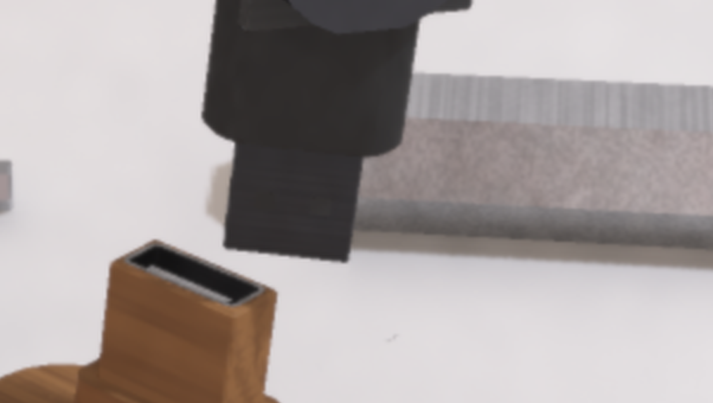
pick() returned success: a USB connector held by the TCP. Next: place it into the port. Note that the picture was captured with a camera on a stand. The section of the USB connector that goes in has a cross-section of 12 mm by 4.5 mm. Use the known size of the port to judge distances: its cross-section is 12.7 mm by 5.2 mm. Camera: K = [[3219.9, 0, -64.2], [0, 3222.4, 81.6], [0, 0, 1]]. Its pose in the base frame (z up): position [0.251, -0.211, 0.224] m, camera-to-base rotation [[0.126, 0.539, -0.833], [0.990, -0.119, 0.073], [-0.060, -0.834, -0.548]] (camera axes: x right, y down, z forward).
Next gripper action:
Roll the USB connector 33.8° clockwise, as seen from its tail end. Shift the USB connector 8 mm left and 4 mm away from the camera. Then push it straight in.

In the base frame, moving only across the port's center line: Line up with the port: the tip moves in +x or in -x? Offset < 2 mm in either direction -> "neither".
-x

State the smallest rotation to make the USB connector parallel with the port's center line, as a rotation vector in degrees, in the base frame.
[0, 0, 0]

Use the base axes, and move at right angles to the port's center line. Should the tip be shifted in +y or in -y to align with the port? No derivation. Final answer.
-y

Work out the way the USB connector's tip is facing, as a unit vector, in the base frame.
[0.14, -0.15, -0.98]

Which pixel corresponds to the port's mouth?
(193, 274)

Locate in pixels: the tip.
(285, 246)

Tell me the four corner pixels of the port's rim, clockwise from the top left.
(126, 260), (157, 244), (262, 289), (231, 305)

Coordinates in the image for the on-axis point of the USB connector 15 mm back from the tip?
(304, 104)

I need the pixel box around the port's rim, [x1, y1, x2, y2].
[126, 244, 262, 305]

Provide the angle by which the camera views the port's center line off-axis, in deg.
63.3

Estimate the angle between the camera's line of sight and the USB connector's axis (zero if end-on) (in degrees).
64.0

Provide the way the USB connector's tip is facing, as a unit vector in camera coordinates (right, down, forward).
[-0.08, 0.91, 0.40]

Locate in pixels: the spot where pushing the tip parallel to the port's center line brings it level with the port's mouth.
(277, 306)

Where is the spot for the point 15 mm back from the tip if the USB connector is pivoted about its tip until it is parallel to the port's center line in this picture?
(304, 104)
